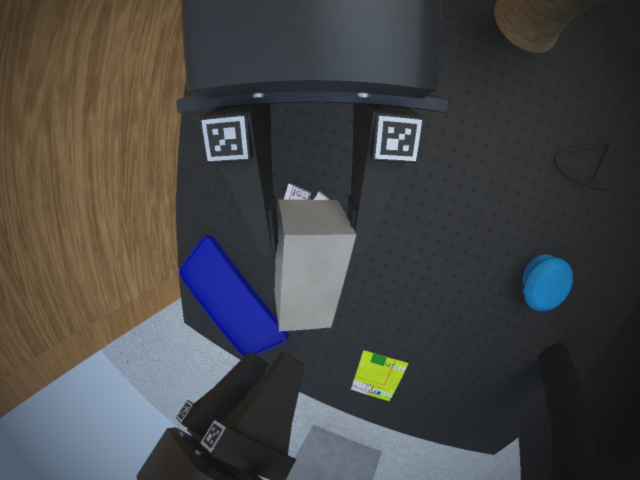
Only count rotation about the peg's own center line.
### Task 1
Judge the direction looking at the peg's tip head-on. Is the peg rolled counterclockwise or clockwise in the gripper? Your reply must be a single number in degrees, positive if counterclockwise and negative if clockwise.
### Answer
-11

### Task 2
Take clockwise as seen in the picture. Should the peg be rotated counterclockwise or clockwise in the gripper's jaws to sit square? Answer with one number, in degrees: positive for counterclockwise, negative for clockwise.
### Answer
-11

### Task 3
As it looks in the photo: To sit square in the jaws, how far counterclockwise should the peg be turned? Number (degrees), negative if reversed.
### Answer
-11
